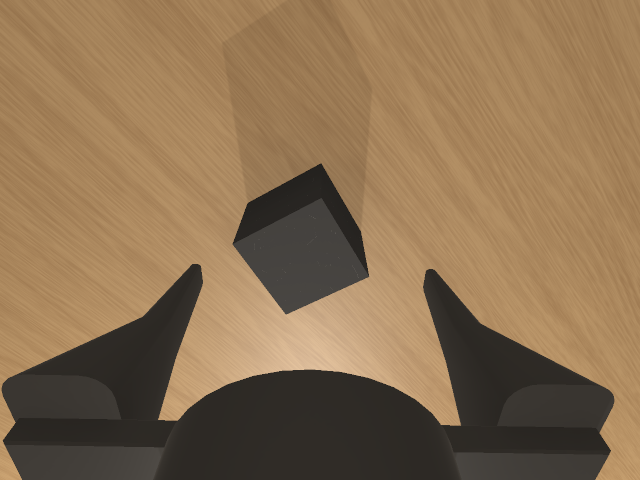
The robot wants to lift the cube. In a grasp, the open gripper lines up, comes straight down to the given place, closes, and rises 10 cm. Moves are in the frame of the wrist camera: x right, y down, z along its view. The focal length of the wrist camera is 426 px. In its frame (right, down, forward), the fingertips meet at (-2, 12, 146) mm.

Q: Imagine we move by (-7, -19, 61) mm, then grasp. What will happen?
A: It's held firmly, and lifts cleanly.
